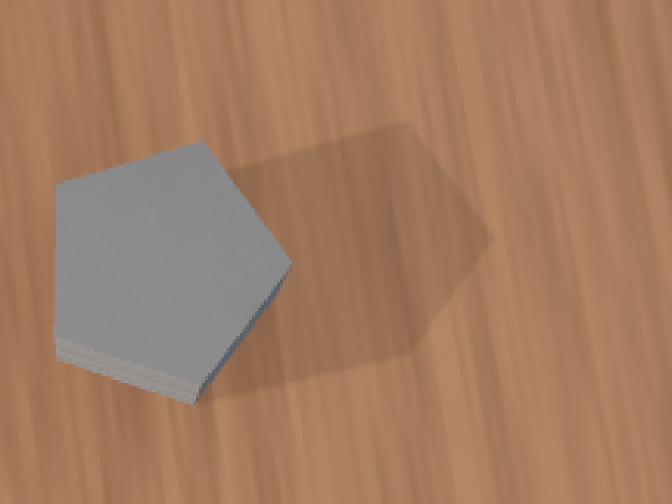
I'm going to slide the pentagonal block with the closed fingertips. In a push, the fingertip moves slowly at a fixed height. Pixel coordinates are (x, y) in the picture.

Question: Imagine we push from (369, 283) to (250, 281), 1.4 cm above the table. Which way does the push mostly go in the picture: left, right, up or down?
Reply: left

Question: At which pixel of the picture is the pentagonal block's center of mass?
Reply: (159, 276)

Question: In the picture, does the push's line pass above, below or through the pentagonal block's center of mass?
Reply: Through it

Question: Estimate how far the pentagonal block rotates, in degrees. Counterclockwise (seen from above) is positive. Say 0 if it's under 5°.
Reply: 0
